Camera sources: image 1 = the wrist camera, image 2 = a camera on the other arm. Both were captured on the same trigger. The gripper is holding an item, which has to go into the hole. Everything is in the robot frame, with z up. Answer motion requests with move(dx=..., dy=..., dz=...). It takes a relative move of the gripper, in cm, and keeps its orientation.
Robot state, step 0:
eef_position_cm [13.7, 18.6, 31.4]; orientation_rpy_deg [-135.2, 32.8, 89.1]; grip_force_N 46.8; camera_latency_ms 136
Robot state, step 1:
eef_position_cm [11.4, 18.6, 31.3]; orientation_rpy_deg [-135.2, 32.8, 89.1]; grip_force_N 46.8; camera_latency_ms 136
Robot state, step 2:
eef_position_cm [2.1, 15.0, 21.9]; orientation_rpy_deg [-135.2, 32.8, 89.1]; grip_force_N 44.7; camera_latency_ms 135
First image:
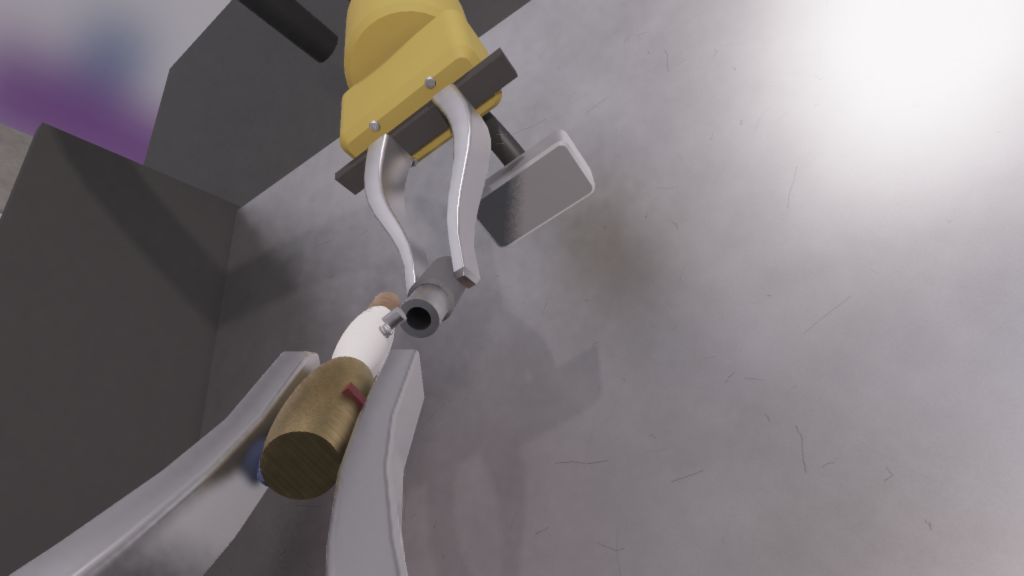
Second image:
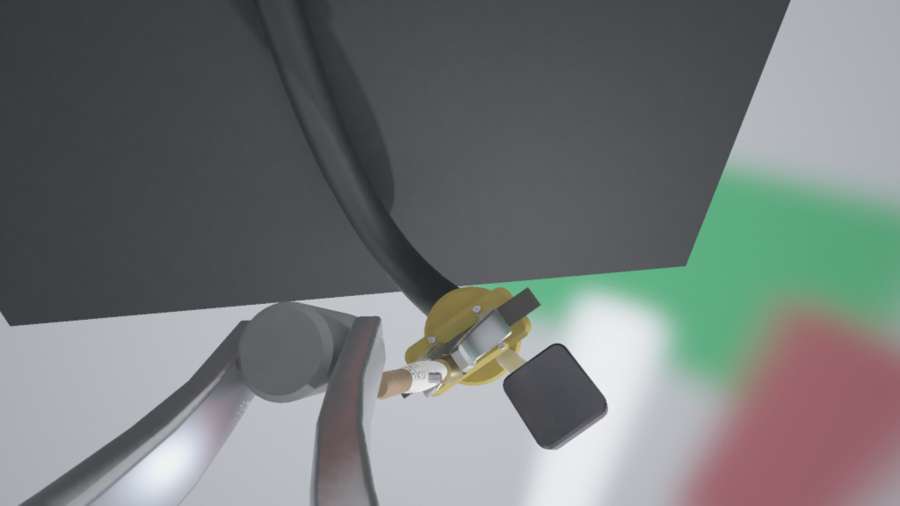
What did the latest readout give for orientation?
[-135.2, 32.8, 89.1]
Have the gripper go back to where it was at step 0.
move(dx=11.6, dy=3.6, dz=9.5)
